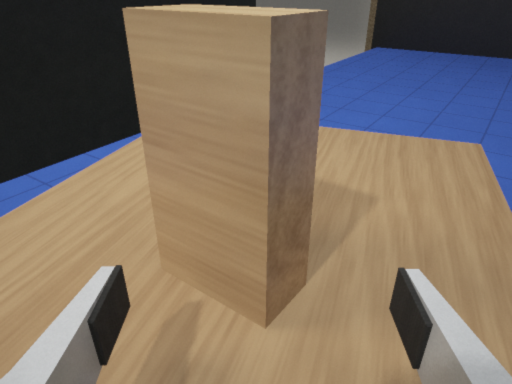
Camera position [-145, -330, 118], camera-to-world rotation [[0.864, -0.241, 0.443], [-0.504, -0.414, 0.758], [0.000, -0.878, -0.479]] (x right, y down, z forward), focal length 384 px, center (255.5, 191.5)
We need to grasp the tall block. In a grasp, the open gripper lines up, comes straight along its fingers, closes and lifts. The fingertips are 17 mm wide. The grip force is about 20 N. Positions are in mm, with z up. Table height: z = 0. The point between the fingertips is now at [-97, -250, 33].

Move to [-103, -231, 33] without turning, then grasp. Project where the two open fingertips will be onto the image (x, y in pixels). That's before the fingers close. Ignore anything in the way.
[98, 258] and [338, 260]

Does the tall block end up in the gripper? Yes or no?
No

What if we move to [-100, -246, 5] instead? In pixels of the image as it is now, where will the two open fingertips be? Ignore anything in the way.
[128, 340] and [364, 342]

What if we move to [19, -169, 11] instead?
[283, 173] and [416, 174]

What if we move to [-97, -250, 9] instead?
[137, 337] and [381, 340]

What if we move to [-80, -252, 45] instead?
[177, 241] and [442, 243]

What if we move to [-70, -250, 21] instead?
[208, 284] and [441, 286]

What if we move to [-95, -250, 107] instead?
[88, 38] and [456, 39]

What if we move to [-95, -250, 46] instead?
[129, 250] and [406, 253]
